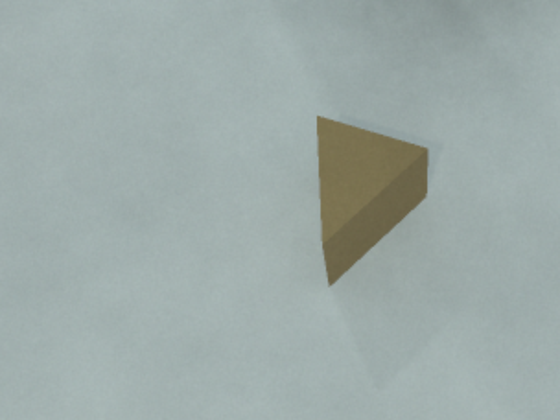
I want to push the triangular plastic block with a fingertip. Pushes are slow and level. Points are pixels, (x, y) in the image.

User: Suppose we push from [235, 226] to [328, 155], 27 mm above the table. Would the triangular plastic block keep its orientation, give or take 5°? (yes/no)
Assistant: no
